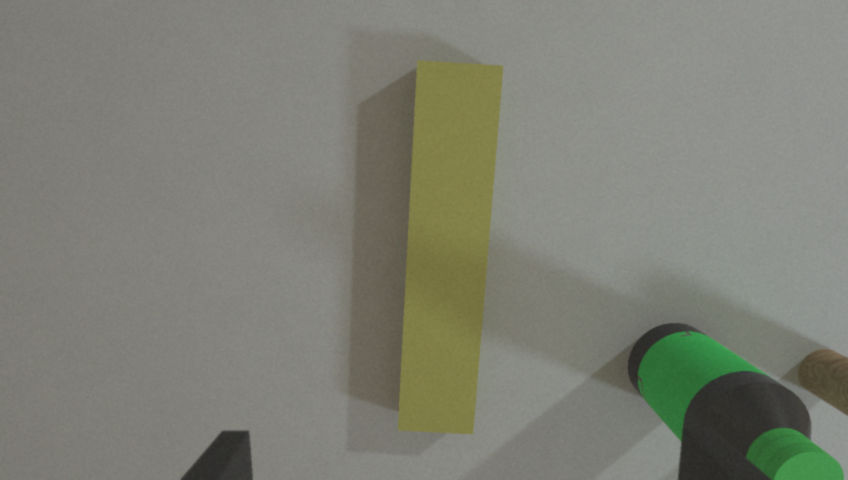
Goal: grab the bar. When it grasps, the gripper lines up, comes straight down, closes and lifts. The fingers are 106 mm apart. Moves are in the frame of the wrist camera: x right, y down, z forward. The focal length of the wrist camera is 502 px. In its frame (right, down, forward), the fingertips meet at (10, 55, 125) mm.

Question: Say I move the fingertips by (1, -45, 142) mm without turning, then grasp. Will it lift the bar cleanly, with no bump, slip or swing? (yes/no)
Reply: no
